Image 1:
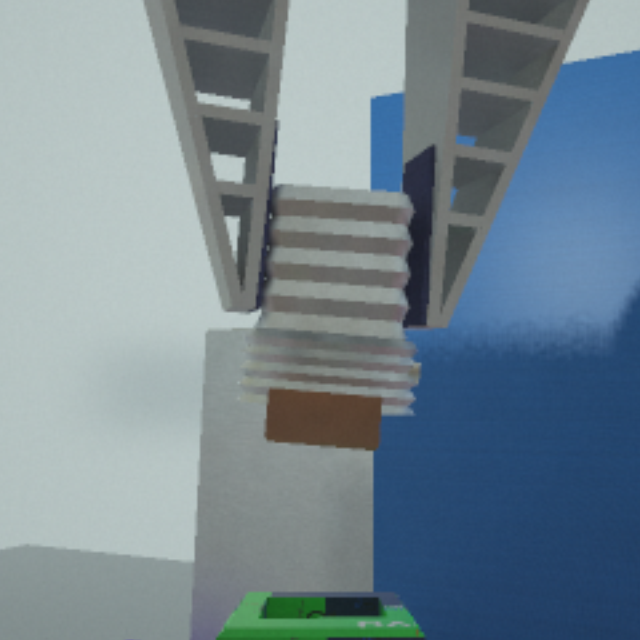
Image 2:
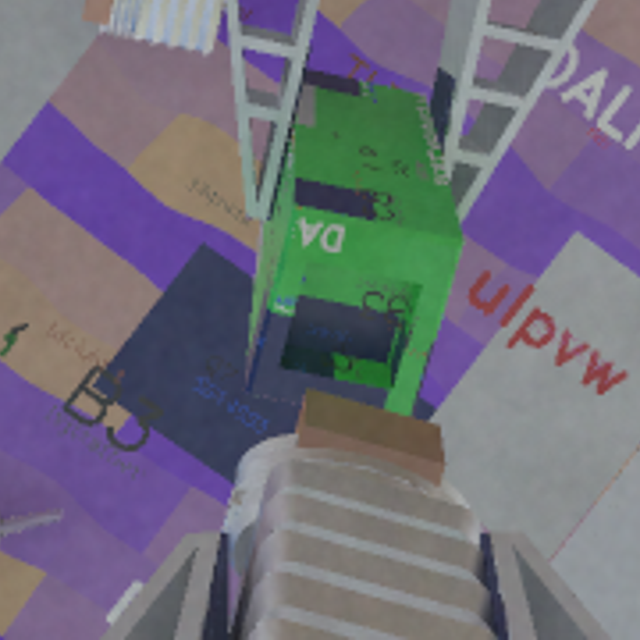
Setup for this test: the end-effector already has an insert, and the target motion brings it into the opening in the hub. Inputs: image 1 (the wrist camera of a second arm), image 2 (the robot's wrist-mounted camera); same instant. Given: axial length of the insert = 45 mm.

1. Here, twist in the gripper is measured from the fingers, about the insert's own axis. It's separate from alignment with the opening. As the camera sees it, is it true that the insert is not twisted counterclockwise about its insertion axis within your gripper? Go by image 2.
Yes
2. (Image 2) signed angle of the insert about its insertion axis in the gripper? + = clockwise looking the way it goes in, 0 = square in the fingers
+15.5°
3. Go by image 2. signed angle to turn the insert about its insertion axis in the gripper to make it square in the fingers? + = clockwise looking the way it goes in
-15.5°
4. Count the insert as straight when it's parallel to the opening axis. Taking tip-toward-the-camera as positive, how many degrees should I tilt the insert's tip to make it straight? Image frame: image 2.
9.8 degrees
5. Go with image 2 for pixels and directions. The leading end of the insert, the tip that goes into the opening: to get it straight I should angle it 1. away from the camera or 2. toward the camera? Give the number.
2
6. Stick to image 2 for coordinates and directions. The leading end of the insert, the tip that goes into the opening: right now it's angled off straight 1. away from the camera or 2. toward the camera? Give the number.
1
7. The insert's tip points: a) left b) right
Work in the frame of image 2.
b
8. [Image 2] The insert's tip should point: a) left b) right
a
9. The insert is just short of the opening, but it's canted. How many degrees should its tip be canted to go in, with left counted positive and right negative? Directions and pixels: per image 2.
+2.0°
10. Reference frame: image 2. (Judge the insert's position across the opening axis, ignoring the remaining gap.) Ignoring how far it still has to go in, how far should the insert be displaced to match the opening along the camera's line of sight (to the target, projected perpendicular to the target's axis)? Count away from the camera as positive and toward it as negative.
-2 mm
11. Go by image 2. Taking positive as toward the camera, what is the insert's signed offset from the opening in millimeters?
-2 mm
